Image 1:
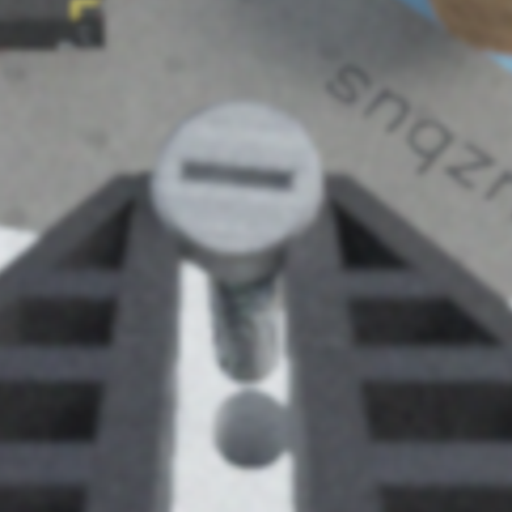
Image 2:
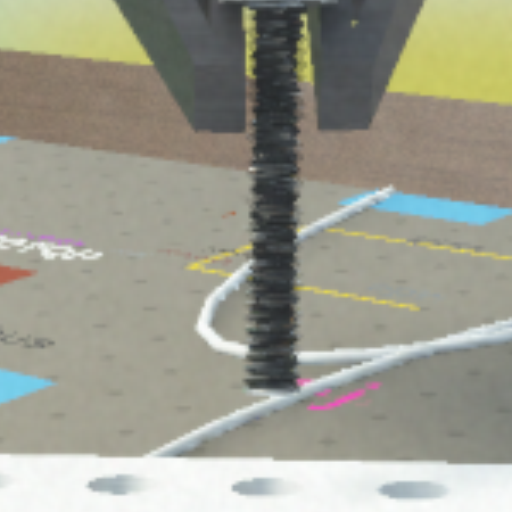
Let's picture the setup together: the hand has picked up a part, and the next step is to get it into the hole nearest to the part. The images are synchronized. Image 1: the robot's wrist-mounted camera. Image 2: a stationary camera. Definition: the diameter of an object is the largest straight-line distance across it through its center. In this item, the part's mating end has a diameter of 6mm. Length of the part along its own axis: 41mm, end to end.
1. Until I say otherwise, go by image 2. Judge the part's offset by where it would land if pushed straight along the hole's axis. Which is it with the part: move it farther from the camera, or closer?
Move it farther from the camera, 2.6 mm.
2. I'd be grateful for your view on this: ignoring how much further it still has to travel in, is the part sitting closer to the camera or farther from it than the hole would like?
closer
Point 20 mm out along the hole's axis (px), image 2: [266, 292]
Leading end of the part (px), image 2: [271, 393]
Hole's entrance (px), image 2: [267, 487]
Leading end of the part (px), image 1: [247, 353]
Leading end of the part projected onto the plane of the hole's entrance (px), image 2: [272, 494]
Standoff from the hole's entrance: 10.4 mm
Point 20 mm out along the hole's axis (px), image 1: [253, 336]
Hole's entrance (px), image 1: [251, 429]
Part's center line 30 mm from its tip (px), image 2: [276, 80]
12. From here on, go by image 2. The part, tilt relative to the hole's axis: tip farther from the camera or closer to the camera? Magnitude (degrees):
Closer, 7°
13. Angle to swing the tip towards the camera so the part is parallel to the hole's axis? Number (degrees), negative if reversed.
-7
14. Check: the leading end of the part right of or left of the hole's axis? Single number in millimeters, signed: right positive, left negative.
0.5
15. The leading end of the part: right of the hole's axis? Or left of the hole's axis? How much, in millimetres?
Right, 0.5 mm
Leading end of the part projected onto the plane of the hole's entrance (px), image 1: [247, 399]
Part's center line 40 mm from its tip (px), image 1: [237, 183]
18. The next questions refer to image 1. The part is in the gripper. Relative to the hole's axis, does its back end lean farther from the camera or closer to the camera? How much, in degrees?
Closer, 7°
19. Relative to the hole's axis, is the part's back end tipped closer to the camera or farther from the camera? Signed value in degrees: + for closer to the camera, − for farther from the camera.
7
